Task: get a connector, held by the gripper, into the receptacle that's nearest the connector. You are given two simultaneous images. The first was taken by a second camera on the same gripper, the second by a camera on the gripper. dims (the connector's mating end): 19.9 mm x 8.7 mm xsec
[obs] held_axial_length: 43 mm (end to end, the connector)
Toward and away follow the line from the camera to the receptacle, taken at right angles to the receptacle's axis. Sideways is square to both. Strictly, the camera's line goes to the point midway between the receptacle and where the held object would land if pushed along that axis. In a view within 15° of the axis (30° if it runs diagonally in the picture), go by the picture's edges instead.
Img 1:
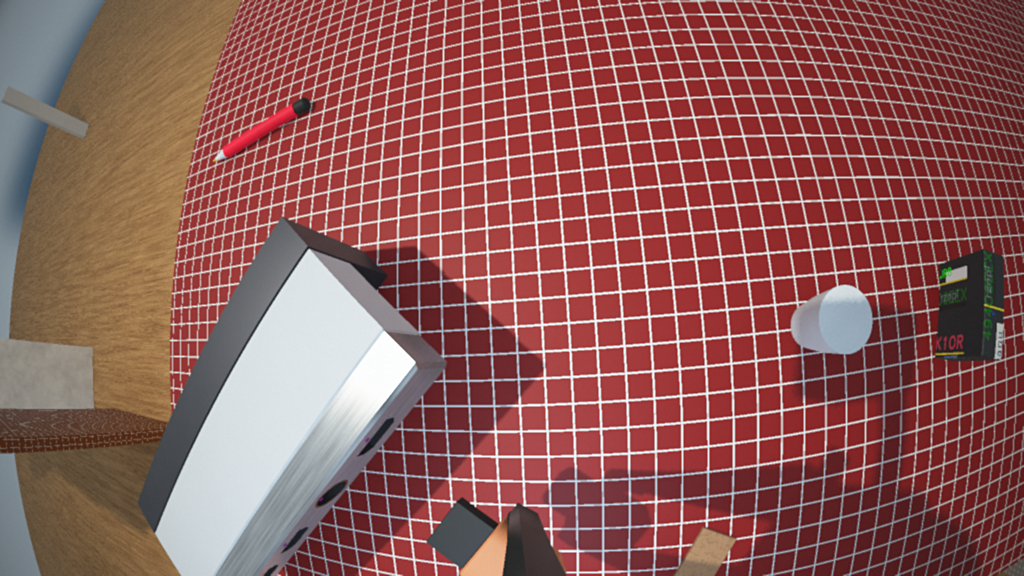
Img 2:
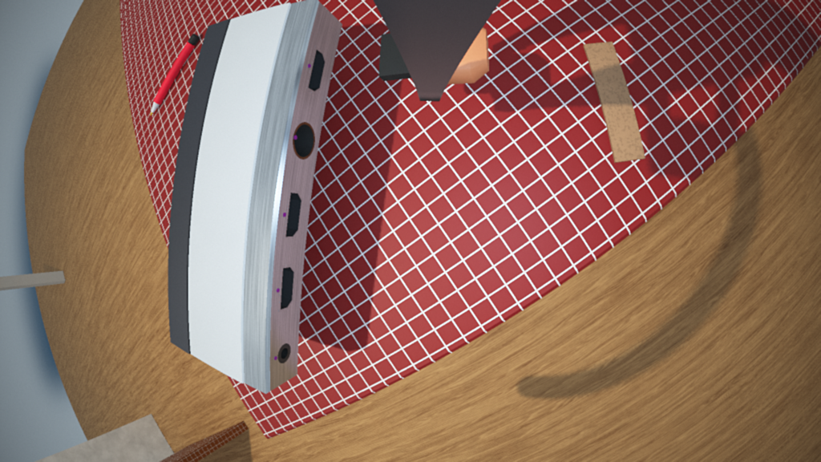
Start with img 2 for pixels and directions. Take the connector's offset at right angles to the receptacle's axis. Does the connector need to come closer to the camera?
No.
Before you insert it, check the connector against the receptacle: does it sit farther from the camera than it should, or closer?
Closer
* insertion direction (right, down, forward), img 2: [-0.94, -0.15, 0.30]
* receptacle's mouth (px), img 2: [317, 71]
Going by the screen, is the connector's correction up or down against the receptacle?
The correction is down on the screen.
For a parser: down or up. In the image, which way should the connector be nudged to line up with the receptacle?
down
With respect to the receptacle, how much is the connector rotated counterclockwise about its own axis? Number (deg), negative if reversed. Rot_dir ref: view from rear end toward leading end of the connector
0.0
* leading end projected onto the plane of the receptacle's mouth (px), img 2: [308, 64]
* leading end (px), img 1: [445, 518]
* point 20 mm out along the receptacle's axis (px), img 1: [415, 475]
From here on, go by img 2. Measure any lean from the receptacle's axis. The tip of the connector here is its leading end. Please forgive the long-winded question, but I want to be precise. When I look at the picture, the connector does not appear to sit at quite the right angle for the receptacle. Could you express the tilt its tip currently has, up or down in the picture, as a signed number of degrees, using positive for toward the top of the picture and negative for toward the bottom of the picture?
-5.7°
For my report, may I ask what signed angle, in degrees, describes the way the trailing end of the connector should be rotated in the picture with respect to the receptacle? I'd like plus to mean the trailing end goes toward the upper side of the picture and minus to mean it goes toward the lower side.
-5.7°
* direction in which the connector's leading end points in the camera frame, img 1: [-0.81, -0.53, 0.27]
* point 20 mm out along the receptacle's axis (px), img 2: [353, 68]
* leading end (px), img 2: [383, 59]
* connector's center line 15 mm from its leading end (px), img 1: [481, 545]
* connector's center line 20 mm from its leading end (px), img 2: [430, 53]
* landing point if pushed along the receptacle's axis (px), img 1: [367, 439]
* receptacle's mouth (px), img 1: [377, 436]
